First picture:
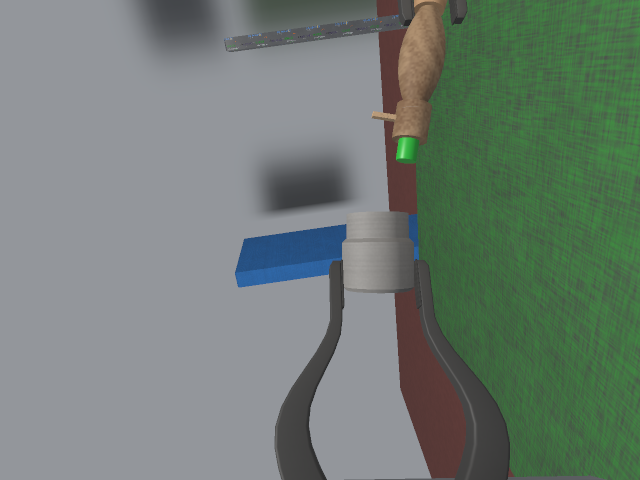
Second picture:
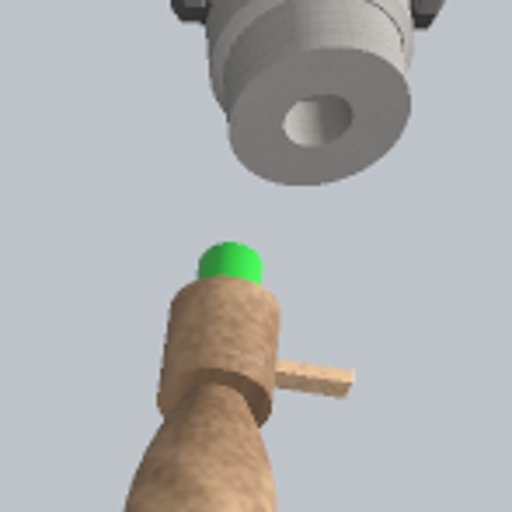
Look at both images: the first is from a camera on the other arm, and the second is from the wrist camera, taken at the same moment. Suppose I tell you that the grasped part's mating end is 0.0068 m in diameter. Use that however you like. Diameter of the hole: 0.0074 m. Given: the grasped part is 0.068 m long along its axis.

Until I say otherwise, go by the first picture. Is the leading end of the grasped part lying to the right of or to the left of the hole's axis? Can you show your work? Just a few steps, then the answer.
Leading end at x=406, y=161, hole at x=377, y=214
Gap along the axis ≈ 17.7 mm
Pushed straight in, it lands at x=406, y=214
Its miss has a component of 29.4 px to the right
Scale that way ≈ 3.15 px/mm
Offset = 29.4 / 3.15 = 9.3 mm
Final answer: right
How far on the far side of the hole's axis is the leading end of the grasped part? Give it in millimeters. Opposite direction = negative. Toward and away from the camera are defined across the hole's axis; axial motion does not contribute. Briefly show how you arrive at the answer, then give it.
The first picture: leading end at x=406, y=161, hole at x=377, y=214
The second picture: leading end at x=230, y=264, hole at x=318, y=120
Let g be the gap along the axis, d the offset away from the first picture's camera, and s the offset to the right in the first picture
s ≈ 9.3 mm
In the first picture it looks 17.2 mm out along the axis: 1.0 g - 0.09 d = 17.2
In the second picture it looks 12.2 mm out along the axis: 0.7 g + 0.62 d - 0.36 s = 12.2
Solving: g = 17.7 mm, d = 5.1 mm
Final answer: 5.1
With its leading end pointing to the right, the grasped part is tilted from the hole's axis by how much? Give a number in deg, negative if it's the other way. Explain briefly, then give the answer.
Leading end at x=406, y=161
50 mm back along its center line: x=428, y=12
If it were straight, that would be at x=404, y=10
The difference has a component of 24.5 px to the right
At about 3.12 px/mm, that's 24.5 / 3.12 = 7.9 mm
Its rear end leans asin(7.9 / 50) = 9° that way, so its leading end points to the left
Final answer: -9
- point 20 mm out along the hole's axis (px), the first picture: x=376, y=151
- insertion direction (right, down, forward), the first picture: [0.01, 1.00, -0.02]
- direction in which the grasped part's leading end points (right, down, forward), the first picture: [-0.15, 0.99, -0.02]
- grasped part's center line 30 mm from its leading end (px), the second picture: x=202, y=501
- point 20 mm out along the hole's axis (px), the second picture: x=337, y=262
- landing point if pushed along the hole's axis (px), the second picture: x=220, y=140
